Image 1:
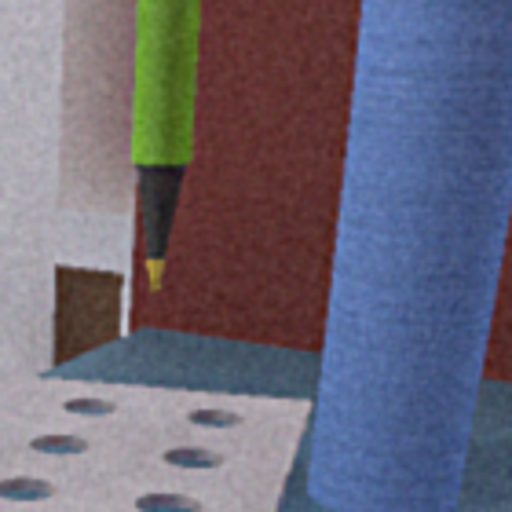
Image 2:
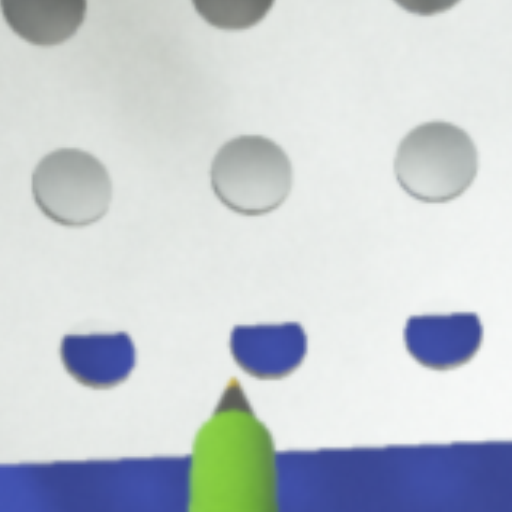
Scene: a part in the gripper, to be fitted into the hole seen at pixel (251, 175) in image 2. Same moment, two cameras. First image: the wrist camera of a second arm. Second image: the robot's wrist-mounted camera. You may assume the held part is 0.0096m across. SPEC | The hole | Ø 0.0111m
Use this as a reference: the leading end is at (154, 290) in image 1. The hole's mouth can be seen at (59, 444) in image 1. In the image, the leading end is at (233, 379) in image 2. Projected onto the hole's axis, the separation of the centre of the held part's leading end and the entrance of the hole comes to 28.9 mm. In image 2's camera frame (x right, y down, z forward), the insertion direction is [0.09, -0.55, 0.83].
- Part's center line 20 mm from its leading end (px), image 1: (161, 161)
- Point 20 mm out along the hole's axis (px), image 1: (63, 333)
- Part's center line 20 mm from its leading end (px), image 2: (233, 449)
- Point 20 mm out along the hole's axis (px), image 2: (238, 231)
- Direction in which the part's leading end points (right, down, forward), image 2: [0.00, -0.52, 0.86]
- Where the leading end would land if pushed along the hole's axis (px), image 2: (252, 287)
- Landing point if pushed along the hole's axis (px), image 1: (143, 455)
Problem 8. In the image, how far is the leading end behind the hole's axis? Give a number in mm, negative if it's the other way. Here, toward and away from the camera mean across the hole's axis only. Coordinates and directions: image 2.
15
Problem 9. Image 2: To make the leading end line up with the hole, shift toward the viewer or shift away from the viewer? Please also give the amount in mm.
15 mm toward
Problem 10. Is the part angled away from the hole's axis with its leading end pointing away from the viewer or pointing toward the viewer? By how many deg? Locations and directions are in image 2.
4° away
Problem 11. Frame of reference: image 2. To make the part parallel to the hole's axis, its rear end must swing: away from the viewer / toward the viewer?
Away
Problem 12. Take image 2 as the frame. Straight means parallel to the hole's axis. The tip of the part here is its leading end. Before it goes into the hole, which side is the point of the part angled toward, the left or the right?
It's angled toward the left.
